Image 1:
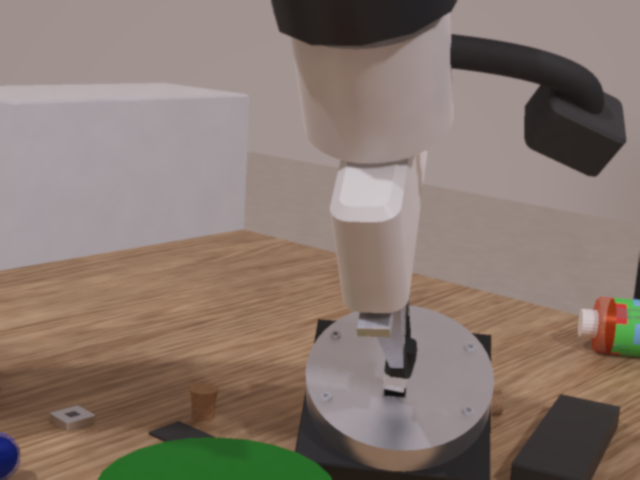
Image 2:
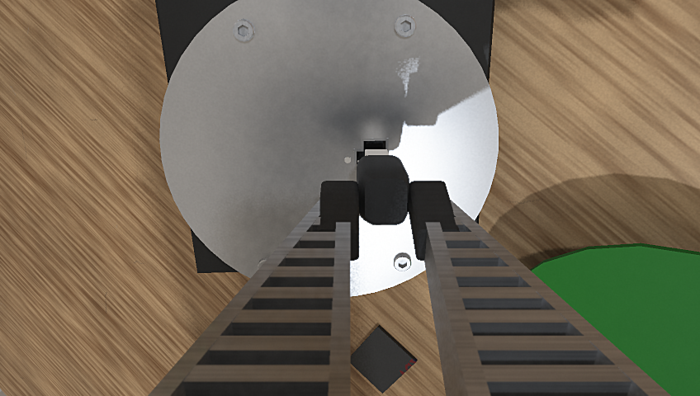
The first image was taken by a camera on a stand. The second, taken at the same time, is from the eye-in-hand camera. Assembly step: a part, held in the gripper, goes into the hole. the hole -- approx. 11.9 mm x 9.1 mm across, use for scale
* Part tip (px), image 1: (393, 385)
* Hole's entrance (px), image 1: (395, 391)
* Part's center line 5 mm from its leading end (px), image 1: (395, 380)
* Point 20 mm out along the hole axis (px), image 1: (396, 368)
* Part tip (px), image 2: (375, 167)
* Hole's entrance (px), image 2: (374, 159)
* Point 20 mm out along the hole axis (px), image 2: (378, 183)
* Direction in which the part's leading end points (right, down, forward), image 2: [-0.03, -0.29, 0.96]
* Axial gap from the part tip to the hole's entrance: 5 mm
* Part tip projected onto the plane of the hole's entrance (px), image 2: (374, 162)
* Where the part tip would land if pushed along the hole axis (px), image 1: (393, 391)

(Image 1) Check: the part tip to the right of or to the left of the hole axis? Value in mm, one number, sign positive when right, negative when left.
-1

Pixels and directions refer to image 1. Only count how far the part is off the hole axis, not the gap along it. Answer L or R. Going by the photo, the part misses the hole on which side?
L

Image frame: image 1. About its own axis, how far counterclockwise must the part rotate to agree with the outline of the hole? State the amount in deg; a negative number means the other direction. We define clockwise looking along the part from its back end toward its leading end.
1

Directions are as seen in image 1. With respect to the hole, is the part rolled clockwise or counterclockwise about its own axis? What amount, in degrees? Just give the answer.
1° clockwise

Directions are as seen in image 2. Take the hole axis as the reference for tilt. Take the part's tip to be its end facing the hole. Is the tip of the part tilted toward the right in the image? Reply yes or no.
no
